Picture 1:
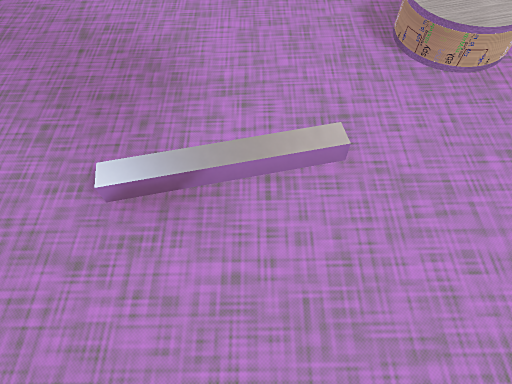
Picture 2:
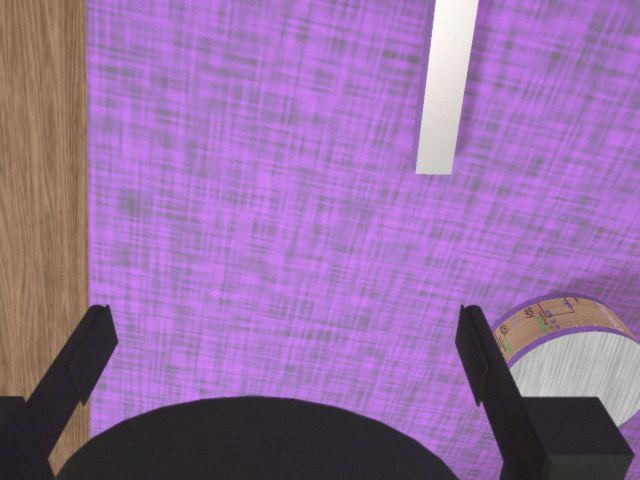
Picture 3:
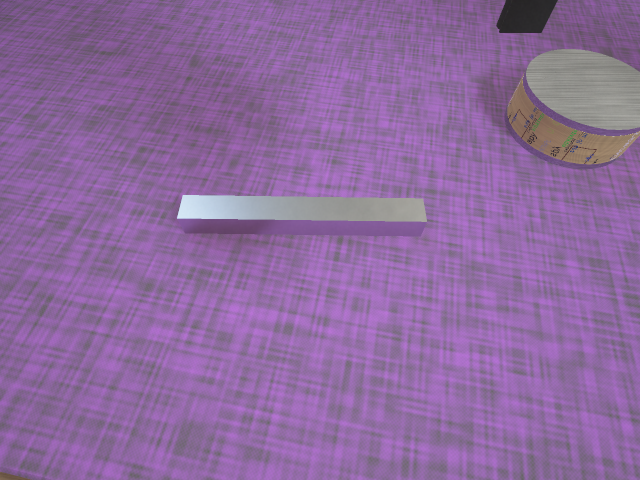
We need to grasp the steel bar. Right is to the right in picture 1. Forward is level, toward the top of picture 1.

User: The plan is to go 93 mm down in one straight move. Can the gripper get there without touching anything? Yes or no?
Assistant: Yes
